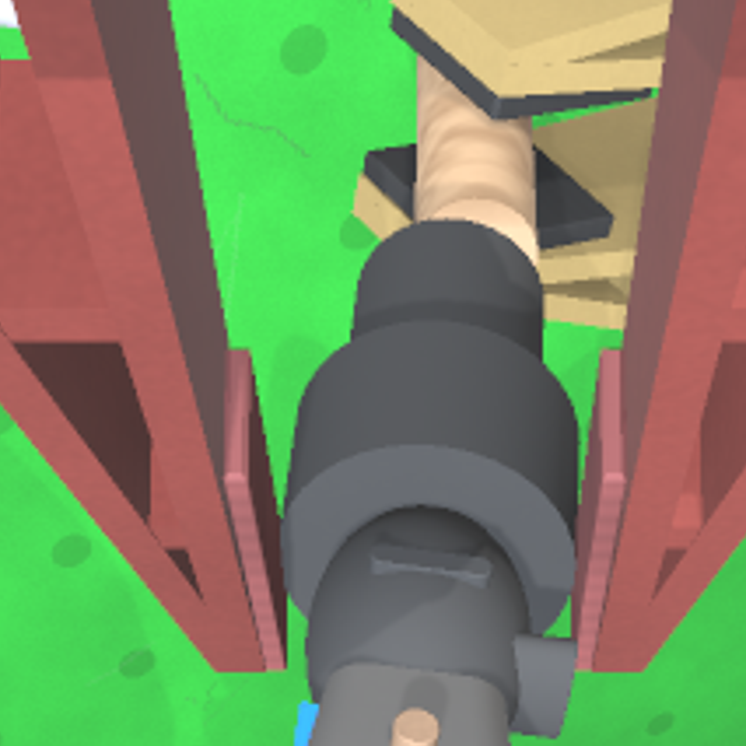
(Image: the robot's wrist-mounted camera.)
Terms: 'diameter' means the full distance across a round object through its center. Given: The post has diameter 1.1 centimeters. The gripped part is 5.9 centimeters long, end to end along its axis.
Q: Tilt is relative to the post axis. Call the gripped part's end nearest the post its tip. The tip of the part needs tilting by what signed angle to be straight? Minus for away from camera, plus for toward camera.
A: -2°
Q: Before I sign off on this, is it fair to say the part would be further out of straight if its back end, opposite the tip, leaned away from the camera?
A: Yes
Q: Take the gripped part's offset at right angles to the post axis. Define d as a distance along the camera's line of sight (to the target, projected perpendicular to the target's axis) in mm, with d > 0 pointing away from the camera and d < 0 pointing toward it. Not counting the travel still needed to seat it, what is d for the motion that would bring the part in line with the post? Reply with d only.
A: 4.7
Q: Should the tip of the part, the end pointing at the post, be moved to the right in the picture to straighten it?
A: No
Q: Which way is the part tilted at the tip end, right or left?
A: Right
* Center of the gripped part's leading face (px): [450, 301]
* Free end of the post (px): [476, 256]
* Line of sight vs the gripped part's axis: 36 degrees
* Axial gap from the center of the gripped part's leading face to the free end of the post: 13.5 mm
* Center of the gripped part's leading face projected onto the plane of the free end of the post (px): [450, 207]
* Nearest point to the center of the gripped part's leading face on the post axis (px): [477, 350]
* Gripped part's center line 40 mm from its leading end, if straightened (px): [451, 637]
